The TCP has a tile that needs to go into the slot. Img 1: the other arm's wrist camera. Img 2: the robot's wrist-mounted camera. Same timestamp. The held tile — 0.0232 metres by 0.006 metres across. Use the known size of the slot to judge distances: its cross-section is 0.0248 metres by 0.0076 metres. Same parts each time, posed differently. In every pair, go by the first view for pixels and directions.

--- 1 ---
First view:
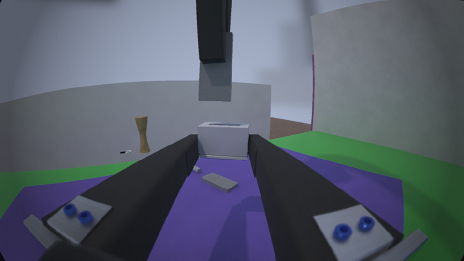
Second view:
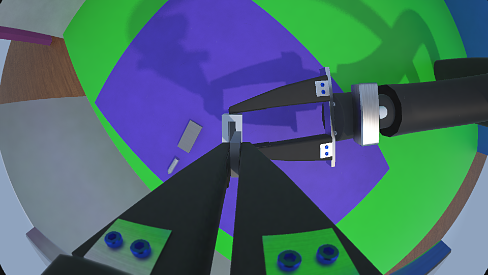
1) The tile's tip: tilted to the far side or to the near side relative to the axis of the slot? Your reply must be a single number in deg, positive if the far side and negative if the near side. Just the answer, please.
0.5

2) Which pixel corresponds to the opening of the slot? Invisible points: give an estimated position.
(224, 124)

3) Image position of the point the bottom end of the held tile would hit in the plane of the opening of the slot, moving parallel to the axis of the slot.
(214, 125)

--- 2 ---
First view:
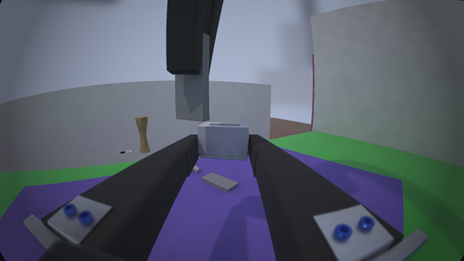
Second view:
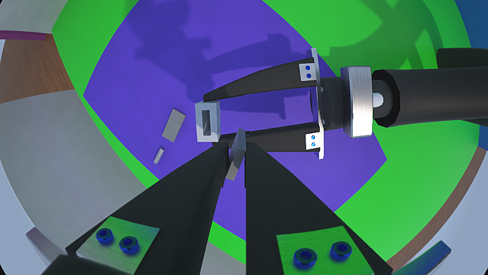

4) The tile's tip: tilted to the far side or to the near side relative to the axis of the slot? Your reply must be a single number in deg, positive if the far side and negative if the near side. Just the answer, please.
1.0

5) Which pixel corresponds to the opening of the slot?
(224, 124)

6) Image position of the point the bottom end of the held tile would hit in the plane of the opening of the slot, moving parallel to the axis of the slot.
(192, 131)

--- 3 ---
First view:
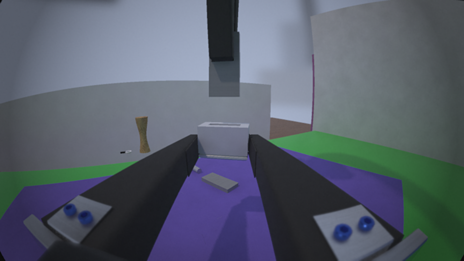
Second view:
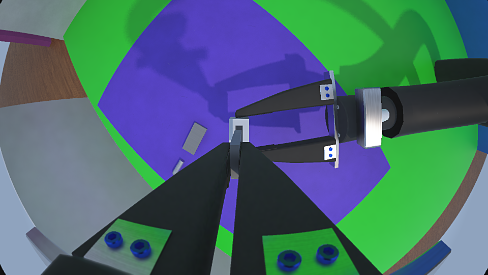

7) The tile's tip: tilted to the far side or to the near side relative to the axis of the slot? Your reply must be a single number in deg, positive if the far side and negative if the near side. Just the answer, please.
0.0

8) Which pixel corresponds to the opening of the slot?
(224, 124)

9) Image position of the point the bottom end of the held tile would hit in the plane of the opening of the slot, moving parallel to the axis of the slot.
(224, 124)

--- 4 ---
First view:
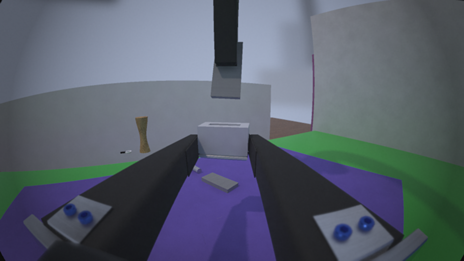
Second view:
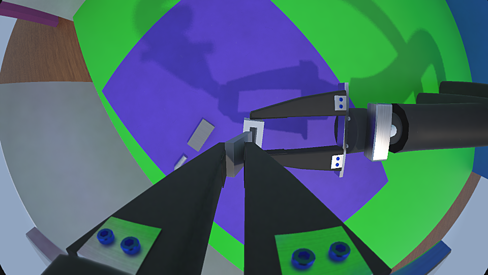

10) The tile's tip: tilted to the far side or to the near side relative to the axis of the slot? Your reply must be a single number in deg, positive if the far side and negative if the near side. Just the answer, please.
-14.8

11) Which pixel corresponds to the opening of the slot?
(224, 124)

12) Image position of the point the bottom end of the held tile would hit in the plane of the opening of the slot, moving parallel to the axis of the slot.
(225, 123)

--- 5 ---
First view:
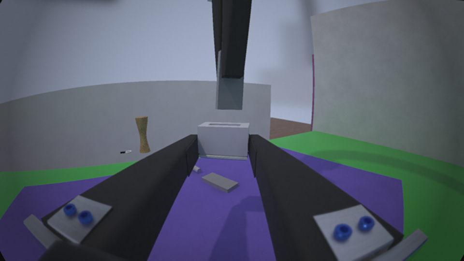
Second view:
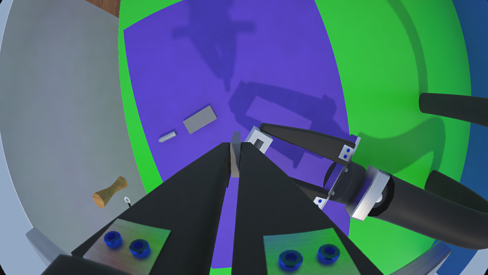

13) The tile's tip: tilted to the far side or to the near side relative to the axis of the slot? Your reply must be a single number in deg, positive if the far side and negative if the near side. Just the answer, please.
0.2

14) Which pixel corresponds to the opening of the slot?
(224, 124)

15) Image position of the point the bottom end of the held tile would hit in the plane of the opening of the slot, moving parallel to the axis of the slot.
(228, 121)
